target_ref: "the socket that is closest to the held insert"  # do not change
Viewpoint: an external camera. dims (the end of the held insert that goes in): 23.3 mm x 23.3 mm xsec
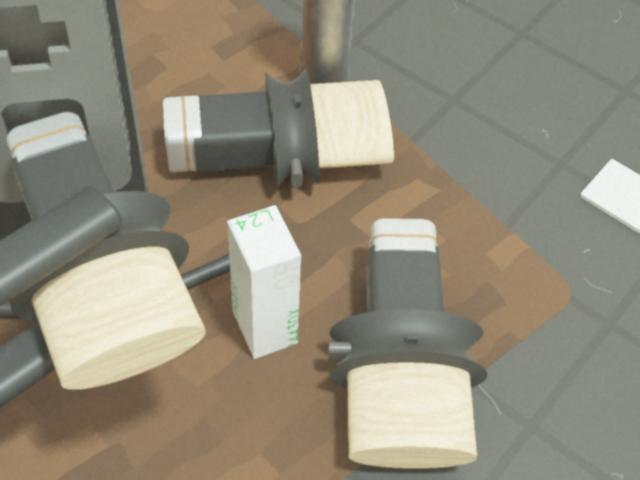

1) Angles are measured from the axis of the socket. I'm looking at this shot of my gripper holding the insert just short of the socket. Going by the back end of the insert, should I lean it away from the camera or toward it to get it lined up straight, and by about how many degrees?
Away from the camera, 6°
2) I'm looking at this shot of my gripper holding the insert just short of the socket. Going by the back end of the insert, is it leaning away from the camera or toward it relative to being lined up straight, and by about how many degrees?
Toward the camera, 6°
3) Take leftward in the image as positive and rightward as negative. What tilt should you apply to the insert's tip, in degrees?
-15°
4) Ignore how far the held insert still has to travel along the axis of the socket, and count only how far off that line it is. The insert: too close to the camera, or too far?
Too far
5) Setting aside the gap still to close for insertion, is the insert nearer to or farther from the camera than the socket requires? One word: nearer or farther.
farther
